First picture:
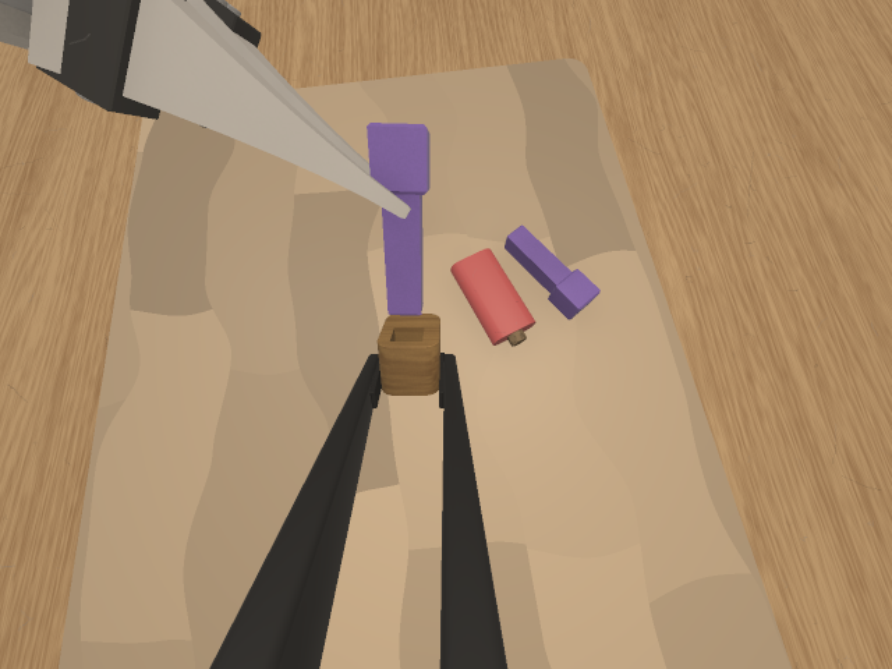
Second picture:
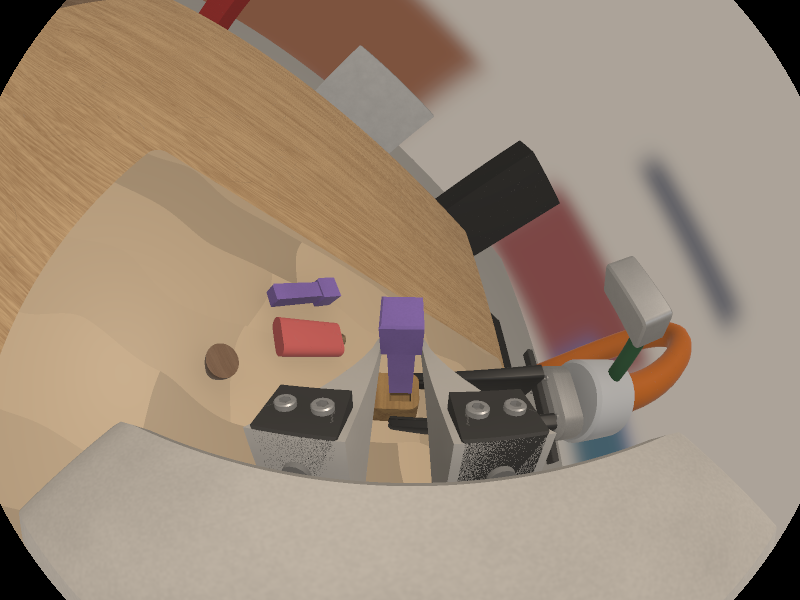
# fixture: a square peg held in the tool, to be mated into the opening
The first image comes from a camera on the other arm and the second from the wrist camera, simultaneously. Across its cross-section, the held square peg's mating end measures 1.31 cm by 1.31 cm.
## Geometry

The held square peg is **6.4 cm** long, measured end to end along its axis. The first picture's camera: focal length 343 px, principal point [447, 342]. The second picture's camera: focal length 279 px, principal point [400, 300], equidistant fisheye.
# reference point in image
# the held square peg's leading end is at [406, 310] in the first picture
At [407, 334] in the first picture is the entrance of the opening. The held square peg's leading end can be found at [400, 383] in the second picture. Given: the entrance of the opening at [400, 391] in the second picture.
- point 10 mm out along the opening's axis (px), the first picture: [406, 312]
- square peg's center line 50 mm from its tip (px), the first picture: [402, 175]
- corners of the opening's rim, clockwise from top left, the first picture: [394, 327], [424, 327], [422, 341], [389, 341]
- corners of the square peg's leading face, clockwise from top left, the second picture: [391, 375], [410, 375], [410, 392], [390, 392]
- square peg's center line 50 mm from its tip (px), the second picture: [401, 332]
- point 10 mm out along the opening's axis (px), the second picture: [400, 384]
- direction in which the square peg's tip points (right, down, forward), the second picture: [-0.01, 0.71, 0.71]
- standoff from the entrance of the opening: 11 mm
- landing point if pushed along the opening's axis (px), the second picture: [400, 391]
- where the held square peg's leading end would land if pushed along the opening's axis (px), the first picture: [407, 333]

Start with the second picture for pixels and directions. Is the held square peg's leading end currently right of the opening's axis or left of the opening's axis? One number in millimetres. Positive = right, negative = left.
0
